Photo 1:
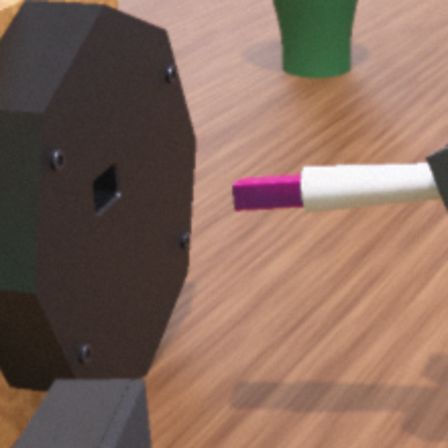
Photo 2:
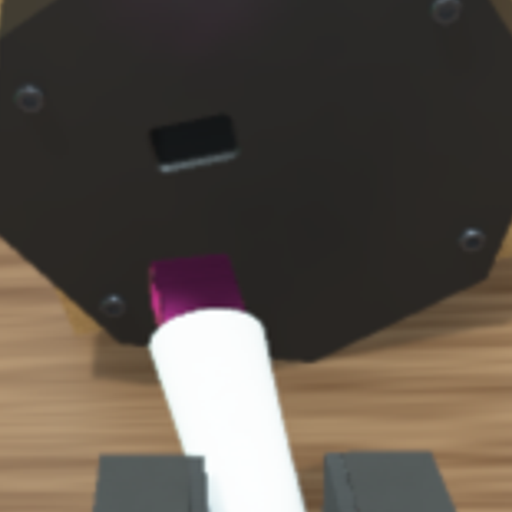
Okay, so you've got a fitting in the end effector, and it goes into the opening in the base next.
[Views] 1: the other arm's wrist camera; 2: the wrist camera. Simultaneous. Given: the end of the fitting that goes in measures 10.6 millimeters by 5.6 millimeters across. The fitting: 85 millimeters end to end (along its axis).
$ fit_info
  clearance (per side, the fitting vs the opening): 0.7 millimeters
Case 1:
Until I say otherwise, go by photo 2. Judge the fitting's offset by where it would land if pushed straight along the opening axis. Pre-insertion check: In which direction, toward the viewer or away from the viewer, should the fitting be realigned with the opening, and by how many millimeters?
Away from the viewer, 1.5 mm

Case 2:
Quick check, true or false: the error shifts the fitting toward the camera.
True

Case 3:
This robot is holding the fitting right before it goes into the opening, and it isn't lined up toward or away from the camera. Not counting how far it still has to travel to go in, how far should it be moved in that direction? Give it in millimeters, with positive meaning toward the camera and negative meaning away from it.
-1.5 mm

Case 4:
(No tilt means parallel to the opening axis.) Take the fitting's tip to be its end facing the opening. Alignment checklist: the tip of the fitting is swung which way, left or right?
left

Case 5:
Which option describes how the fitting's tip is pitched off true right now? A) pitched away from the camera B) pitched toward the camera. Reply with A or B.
A

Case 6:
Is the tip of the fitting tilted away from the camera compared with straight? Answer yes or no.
yes

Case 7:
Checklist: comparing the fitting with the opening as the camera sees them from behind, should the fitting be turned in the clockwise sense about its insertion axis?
No

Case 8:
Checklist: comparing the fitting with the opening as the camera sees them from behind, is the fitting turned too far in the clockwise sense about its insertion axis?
Yes

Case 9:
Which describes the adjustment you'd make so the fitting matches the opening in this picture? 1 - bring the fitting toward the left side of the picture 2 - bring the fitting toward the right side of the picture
2
